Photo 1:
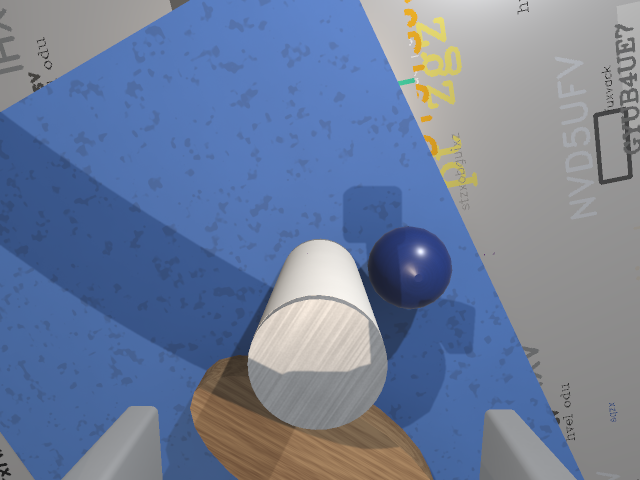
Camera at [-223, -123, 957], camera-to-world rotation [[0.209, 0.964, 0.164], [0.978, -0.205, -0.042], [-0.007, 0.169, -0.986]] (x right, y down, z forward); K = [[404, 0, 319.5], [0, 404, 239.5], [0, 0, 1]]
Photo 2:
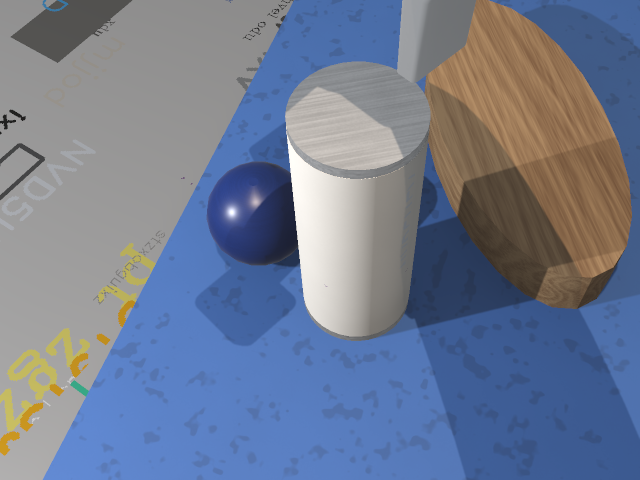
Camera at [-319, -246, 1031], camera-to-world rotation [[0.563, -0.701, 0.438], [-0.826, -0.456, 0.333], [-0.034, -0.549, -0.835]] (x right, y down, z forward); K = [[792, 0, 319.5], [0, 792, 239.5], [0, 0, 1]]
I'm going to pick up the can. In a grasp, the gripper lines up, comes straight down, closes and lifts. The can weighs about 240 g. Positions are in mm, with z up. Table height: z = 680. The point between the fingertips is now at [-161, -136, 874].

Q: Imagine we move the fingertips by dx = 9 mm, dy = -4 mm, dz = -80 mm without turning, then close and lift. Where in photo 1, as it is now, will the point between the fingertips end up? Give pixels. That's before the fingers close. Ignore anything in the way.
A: [316, 343]

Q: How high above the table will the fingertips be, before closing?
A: 114 mm

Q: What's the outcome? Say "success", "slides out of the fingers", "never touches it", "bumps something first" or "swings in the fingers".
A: success

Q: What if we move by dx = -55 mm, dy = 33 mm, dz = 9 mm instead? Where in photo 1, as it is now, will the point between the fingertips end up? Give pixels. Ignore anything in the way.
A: [437, 183]

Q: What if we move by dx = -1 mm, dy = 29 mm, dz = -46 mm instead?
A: [405, 339]

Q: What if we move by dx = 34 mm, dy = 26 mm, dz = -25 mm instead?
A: [430, 479]

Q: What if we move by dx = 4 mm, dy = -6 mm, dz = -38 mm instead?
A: [304, 384]

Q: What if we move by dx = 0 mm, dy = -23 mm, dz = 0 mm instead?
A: [223, 470]

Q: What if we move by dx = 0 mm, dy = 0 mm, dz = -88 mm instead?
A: [321, 315]

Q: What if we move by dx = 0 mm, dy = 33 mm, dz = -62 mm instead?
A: [408, 322]
